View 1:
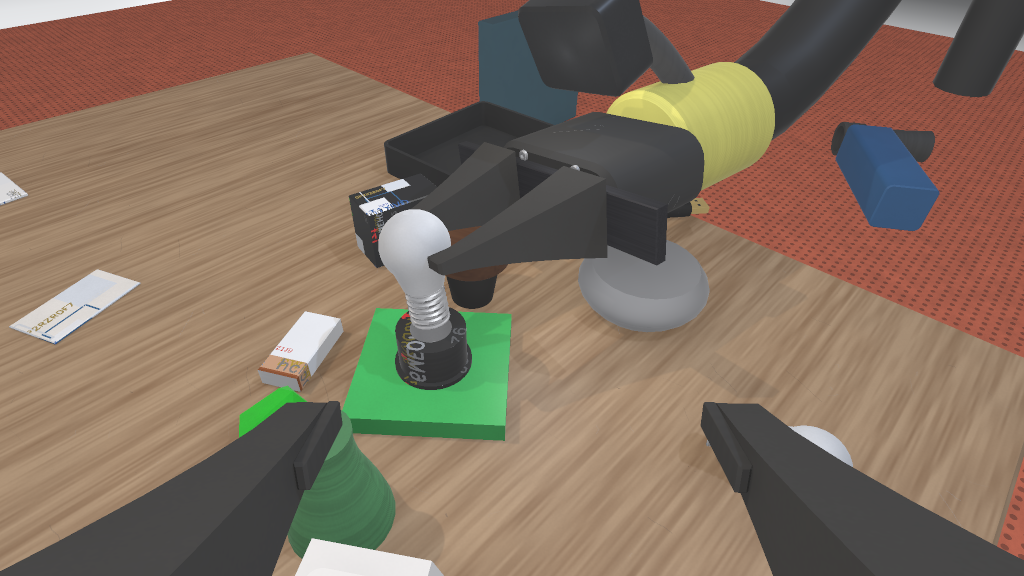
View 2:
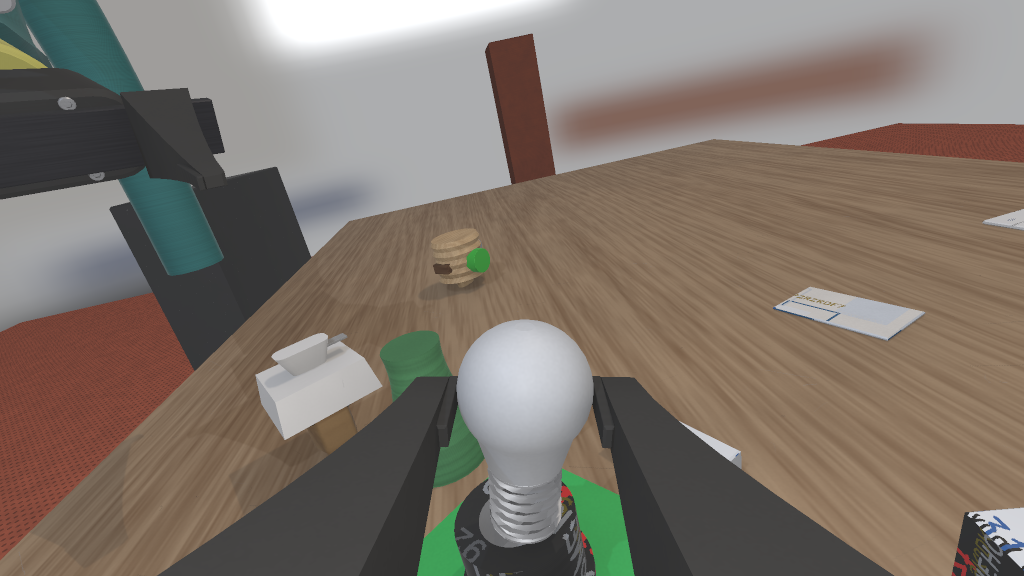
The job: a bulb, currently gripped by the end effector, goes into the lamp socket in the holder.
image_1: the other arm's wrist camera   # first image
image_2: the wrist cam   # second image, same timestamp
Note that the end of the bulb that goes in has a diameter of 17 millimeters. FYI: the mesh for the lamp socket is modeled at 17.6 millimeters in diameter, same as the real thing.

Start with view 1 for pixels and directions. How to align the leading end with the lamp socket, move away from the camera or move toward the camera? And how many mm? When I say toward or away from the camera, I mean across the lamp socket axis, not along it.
4 mm toward
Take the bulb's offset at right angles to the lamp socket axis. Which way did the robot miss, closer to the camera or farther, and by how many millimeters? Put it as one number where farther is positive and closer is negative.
+4 mm
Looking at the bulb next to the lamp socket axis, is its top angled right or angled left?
Left
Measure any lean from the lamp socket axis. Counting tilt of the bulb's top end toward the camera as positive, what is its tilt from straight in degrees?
-9°
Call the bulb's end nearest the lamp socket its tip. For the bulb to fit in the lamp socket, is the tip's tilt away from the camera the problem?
No
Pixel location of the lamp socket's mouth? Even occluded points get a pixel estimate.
[430, 327]
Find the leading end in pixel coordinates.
[431, 319]
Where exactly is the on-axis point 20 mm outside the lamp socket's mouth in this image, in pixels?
[427, 291]
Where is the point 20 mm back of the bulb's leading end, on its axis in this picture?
[422, 278]
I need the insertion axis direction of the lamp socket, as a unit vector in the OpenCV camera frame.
[-0.01, 0.77, 0.64]
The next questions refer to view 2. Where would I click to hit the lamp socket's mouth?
[514, 514]
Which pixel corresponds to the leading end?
[525, 515]
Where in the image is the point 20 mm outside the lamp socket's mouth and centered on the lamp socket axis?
[496, 449]
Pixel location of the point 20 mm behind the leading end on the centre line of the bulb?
[524, 446]
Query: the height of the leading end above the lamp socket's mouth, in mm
2
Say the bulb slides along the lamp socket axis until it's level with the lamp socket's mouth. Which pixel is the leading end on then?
[526, 520]
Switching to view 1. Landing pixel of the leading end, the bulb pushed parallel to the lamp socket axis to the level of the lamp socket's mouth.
[431, 321]
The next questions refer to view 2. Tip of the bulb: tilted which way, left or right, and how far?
11° to the left
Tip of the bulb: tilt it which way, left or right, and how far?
11° to the right
